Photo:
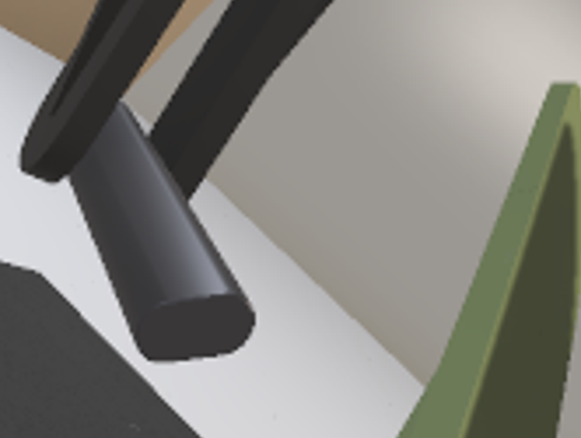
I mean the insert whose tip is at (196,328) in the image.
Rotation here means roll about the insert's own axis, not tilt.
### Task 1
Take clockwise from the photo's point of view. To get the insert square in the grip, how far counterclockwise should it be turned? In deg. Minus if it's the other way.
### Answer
-28
